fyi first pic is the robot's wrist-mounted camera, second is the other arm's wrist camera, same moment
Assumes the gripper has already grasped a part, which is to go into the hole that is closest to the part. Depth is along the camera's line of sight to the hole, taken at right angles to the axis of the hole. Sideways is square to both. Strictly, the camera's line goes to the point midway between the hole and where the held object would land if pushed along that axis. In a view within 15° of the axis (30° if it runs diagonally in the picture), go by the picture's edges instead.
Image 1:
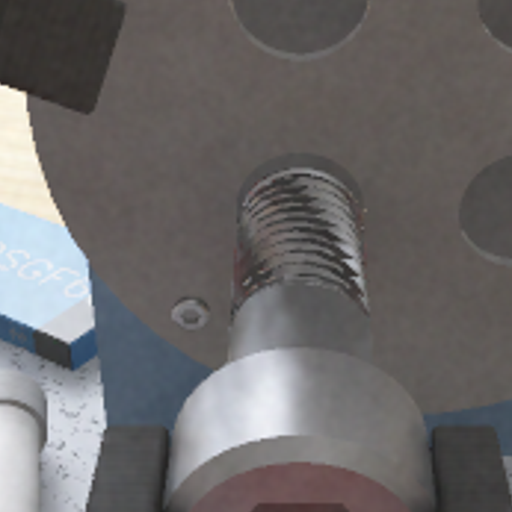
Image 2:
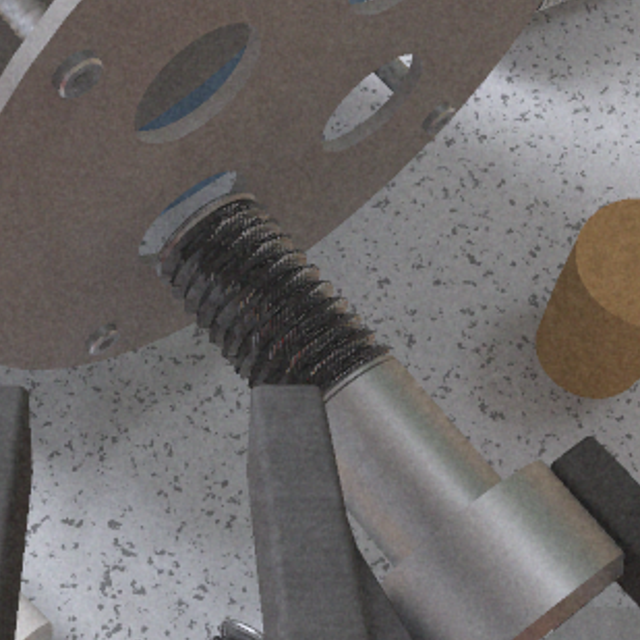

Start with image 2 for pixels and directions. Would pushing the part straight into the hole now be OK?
Yes. It's lined up and straight, so push it straight in.
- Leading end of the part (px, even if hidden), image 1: (300, 219)
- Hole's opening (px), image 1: (300, 211)
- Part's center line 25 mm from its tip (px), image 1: (300, 304)
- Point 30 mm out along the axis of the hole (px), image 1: (300, 312)
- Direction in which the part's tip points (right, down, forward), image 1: [0.00, -0.57, 0.82]
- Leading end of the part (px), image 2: (204, 233)
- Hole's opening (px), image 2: (192, 219)
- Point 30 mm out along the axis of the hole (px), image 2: (314, 364)
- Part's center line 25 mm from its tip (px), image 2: (305, 353)
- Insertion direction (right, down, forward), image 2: [-0.58, -0.73, 0.36]
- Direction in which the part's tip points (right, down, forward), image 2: [-0.58, -0.73, 0.36]
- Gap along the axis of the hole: 3 mm
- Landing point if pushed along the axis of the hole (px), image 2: (192, 219)
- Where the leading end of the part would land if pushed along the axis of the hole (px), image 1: (300, 211)
